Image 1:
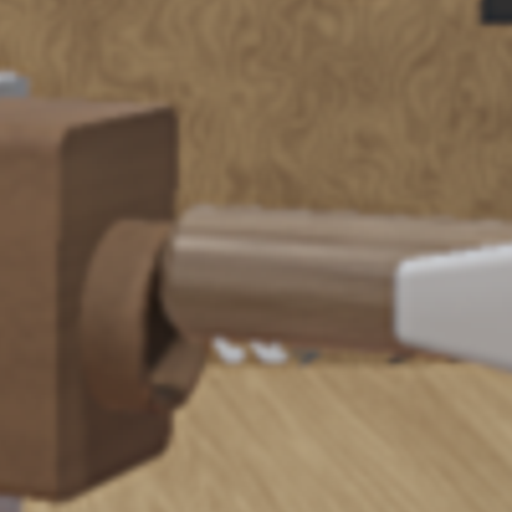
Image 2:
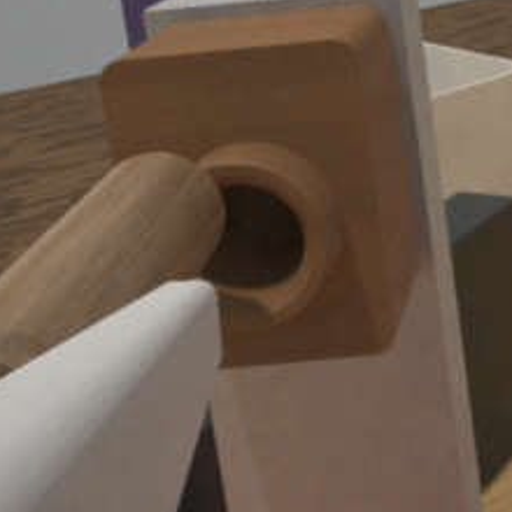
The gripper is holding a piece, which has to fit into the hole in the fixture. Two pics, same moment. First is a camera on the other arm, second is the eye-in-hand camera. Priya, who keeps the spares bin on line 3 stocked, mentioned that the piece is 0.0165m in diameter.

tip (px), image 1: (178, 271)
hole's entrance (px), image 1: (178, 320)
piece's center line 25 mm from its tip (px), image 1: (377, 284)
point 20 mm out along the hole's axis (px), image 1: (327, 335)
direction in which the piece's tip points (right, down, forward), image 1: [-0.91, -0.05, 0.41]
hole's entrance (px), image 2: (239, 247)
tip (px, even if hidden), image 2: (164, 208)
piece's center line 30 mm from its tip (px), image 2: (78, 312)
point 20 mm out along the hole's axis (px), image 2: (187, 318)
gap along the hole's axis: 3.2 mm
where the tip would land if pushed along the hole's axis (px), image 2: (173, 199)
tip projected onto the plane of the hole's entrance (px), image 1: (153, 268)
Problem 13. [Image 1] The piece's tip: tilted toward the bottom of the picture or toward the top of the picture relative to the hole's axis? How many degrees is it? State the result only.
down, 1.4°
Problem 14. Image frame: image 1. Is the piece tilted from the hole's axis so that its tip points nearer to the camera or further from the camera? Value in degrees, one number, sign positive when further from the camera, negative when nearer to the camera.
-4.1
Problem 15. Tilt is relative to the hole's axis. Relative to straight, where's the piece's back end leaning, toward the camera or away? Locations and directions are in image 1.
It's leaning away from the camera.
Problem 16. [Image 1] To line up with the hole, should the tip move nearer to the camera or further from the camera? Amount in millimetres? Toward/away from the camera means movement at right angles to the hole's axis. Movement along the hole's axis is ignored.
further, 9.1 mm
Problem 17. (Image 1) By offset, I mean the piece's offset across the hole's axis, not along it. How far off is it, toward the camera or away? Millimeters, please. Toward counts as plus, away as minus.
+9.1 mm
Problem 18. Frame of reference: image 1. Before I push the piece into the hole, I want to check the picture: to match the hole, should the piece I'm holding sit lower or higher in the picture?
lower
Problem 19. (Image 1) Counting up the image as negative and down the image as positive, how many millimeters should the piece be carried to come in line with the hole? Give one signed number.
+6.1 mm
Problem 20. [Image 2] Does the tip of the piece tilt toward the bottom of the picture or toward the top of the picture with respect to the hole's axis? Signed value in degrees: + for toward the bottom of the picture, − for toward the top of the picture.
+1.0
